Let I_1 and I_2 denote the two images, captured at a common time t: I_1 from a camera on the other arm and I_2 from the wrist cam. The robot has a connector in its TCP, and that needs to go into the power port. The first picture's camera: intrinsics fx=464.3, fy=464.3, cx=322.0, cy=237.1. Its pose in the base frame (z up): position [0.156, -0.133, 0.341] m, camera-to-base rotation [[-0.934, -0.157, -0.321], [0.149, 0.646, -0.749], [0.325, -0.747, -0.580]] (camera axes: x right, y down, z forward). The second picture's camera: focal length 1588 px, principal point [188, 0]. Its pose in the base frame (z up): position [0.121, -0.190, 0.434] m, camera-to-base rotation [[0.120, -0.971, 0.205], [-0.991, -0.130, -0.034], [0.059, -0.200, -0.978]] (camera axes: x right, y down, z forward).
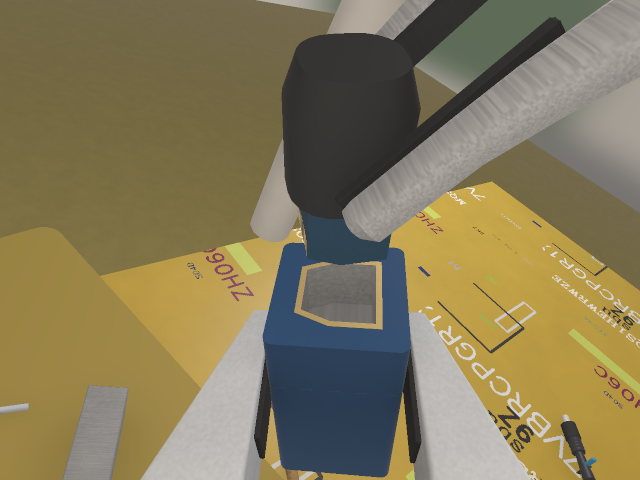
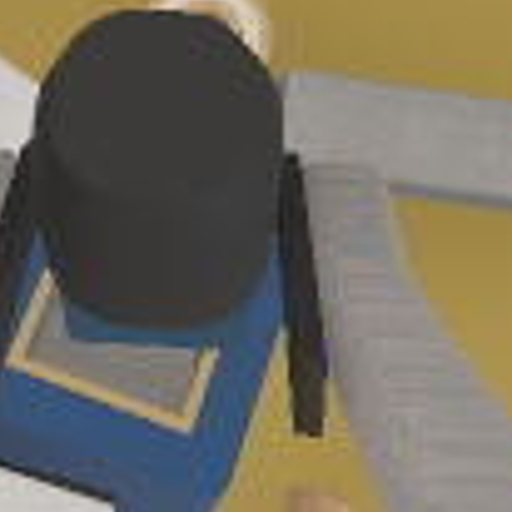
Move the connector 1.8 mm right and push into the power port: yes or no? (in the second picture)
No. That move goes the wrong way. Tilt the connector's back end 6.6° right and 2.2° to the far side, pivoting on its tip. Turn it 15.6° clockwise, as seen from its back end. Shift the connector 1.8 mm left. Then slide it straight in.
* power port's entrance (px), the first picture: [339, 290]
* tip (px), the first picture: [339, 234]
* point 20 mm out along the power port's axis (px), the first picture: [341, 207]
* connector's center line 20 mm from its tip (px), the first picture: [346, 141]
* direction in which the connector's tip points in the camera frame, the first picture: [-0.03, 0.70, 0.72]
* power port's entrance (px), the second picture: [127, 318]
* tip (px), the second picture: [161, 272]
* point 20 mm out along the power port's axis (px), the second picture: [149, 237]
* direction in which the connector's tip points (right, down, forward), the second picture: [0.00, 0.50, 0.86]
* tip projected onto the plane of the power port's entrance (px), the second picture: [147, 321]
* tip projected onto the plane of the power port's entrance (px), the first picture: [338, 284]

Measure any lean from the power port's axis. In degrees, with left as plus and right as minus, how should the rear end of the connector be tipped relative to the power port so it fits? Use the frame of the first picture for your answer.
+2.4°
